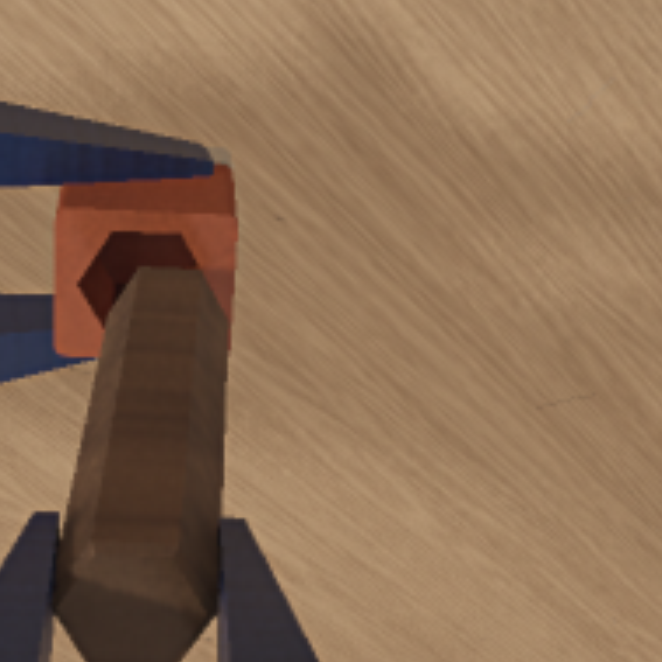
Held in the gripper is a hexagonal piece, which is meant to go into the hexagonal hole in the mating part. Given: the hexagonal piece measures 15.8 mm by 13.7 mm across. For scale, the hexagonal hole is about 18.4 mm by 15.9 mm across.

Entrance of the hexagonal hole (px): (144, 287)
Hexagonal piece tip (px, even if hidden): (168, 315)
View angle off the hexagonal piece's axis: 22 degrees
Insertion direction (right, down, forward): [-0.03, -0.50, 0.86]
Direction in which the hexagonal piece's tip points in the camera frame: [0.01, -0.45, 0.89]
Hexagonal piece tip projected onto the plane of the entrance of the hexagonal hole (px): (168, 291)
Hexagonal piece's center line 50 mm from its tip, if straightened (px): (168, 518)
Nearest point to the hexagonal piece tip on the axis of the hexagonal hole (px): (144, 310)

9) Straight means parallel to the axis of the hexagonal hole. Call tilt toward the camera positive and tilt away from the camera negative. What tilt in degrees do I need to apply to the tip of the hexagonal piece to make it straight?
+3°

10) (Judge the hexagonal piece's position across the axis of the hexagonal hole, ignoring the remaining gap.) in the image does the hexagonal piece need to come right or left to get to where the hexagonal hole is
left

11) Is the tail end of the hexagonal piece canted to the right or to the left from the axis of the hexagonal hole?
Left
